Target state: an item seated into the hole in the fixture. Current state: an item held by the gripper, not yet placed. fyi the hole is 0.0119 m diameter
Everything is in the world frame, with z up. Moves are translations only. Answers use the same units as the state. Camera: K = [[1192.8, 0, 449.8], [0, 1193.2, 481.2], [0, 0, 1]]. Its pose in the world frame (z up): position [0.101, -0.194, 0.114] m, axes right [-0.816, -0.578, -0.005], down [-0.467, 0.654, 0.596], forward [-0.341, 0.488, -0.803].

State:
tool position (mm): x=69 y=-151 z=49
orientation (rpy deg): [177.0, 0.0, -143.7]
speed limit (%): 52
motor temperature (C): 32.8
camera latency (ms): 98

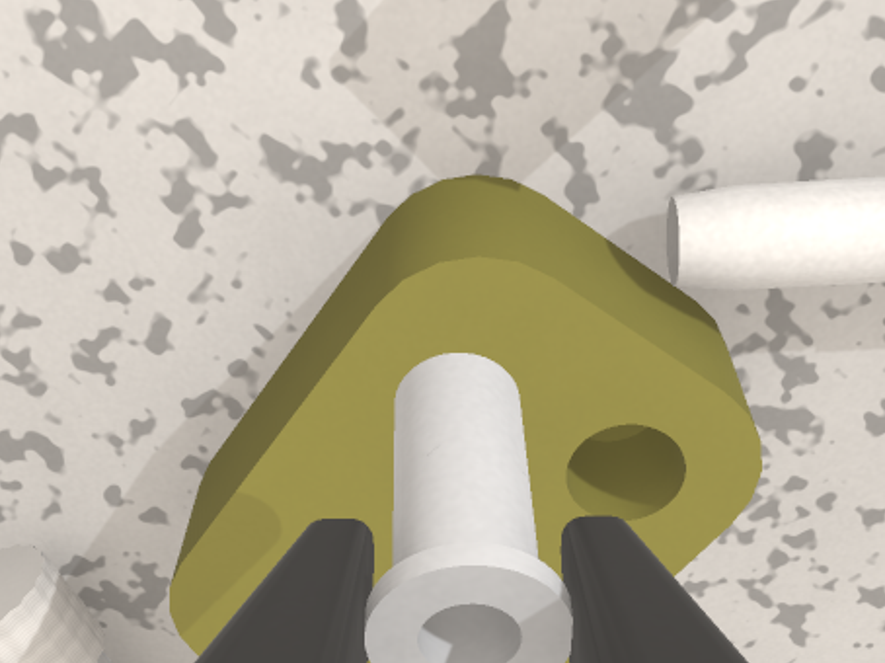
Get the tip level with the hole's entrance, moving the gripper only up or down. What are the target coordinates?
x=69 y=-151 z=34
